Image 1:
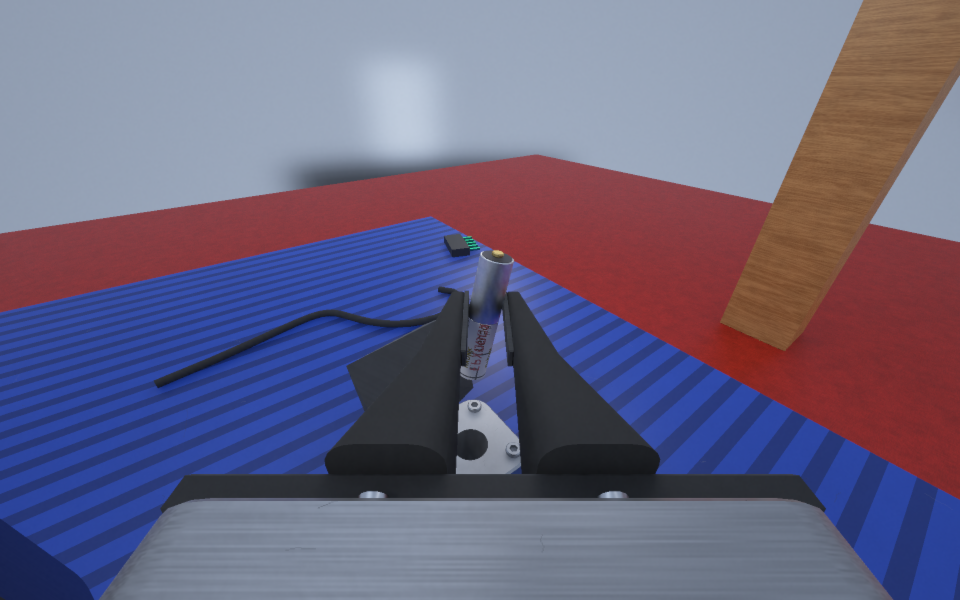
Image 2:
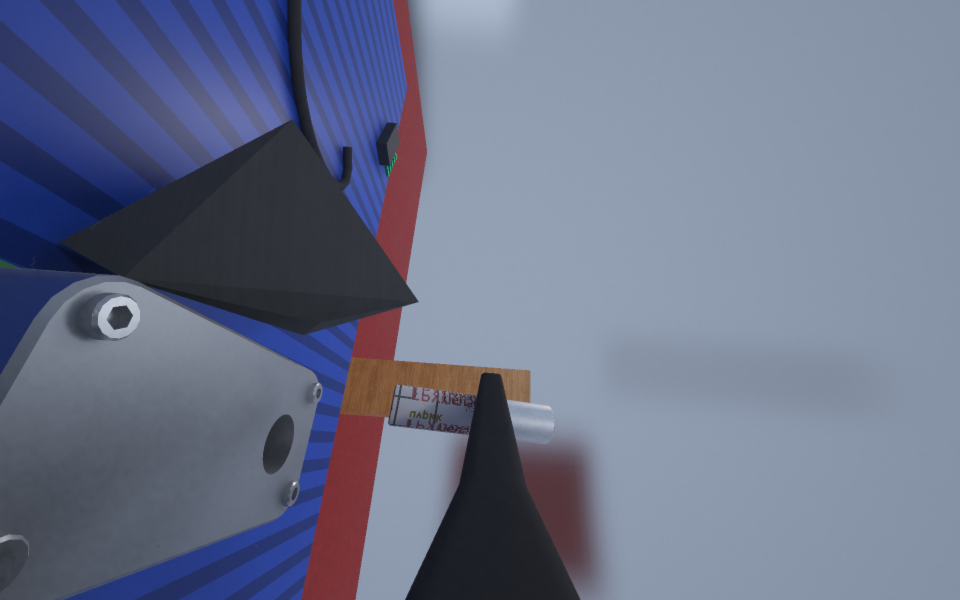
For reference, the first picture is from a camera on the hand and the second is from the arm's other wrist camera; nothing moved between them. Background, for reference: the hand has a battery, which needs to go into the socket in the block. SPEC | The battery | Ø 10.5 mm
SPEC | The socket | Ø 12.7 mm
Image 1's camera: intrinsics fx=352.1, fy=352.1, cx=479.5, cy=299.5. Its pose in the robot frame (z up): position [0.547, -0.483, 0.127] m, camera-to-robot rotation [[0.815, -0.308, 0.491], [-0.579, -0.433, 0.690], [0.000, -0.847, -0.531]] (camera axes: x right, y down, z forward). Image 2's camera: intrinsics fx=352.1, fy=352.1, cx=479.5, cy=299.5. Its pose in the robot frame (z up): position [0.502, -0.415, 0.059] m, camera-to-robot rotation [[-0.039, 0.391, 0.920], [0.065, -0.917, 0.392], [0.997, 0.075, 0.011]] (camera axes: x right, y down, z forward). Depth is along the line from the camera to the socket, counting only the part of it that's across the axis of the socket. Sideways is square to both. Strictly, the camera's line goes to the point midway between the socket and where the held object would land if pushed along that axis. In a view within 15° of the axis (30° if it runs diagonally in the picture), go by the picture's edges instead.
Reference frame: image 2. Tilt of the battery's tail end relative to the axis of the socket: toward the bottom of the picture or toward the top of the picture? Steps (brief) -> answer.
Leading end at [391, 404]
30 mm back along its center line: [500, 418]
If it were straight, that would be at [505, 412]
The difference has a component of 5.2 px toward the bottom of the picture
At about 3.88 px/mm, that's 5.2 / 3.88 = 1.3 mm
Its tail end leans asin(1.3 / 30) = 2° that way, so its leading end points toward the top of the picture
=> Down

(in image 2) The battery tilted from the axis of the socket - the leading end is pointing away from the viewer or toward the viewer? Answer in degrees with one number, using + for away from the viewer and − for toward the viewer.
-12

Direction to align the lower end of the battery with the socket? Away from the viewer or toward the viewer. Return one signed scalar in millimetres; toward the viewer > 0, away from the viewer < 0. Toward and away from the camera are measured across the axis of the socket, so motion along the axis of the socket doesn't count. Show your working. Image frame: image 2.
Image 2: leading end at [391, 404], socket at [279, 443]
Image 1: leading end at [470, 371], socket at [470, 444]
Let g be the gap along the axis, d the offset away from image 2's camera, and s the offset downward in image 2
s ≈ -10.7 mm
In image 2 it looks 23.4 mm out along the axis: 0.9 g + 0.43 d + 0.03 s = 23.4
In image 1 it looks 0.8 mm across the axis (right is positive): 0.81 d + 0.58 s = 0.8
Solving: g = 22.2 mm, d = 8.6 mm
=> 8.6
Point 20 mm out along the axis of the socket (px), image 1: [469, 405]
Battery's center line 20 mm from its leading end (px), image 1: [481, 323]
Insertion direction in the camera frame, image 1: [0.00, 0.85, 0.53]
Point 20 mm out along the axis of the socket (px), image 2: [367, 449]
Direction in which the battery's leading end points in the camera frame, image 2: [-0.96, -0.19, -0.19]
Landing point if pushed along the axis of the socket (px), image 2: [306, 398]
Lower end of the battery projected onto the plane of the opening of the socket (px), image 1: [471, 413]

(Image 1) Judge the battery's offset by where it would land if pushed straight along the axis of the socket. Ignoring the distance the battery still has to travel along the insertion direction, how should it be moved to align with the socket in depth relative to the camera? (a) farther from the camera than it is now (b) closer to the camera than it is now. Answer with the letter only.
b

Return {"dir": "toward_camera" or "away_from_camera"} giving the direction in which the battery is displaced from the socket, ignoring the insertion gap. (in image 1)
{"dir": "away_from_camera"}
